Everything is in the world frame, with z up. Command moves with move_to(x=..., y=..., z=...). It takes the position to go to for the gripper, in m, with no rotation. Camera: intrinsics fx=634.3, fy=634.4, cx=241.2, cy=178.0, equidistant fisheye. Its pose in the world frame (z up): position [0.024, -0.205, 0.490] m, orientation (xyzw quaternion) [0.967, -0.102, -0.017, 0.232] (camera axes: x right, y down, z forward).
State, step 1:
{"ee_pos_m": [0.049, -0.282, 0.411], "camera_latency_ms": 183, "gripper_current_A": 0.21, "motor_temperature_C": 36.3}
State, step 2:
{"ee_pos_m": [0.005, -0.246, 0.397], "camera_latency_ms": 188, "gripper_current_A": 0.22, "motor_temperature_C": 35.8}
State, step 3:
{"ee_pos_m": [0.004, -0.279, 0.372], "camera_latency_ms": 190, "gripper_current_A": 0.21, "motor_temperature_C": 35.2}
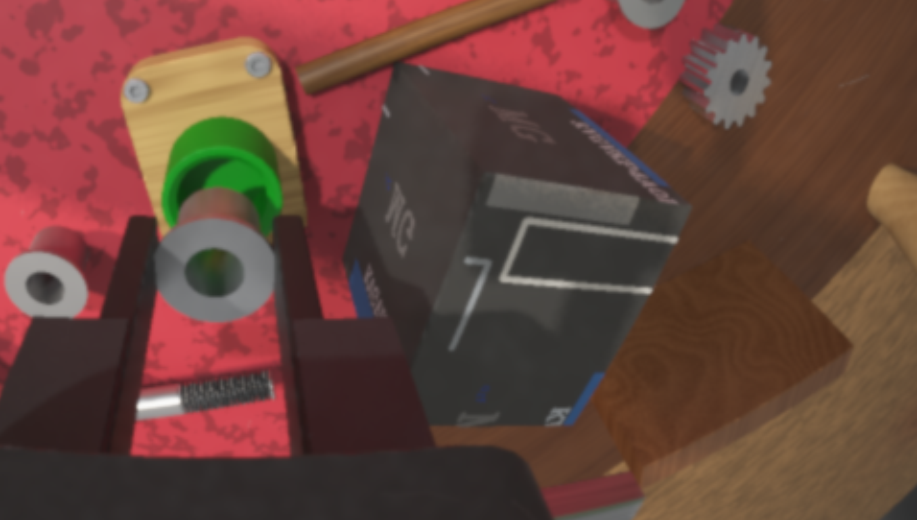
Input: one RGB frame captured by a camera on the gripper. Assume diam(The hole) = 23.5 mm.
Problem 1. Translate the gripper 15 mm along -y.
move_to(x=0.004, y=-0.294, z=0.372)

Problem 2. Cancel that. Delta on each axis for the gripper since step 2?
[-0.001, -0.033, -0.025]

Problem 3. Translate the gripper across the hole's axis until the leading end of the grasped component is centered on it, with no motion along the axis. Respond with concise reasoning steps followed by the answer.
Now at [0.004, -0.279, 0.372]
Move by [0.001, 0.000, 0.000]
x: 0.004 + 0.001 = 0.005
y: -0.279 + 0.000 = -0.279
z: 0.372 + 0.000 = 0.372
Answer: move_to(x=0.005, y=-0.279, z=0.372)

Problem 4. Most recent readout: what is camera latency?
190 ms
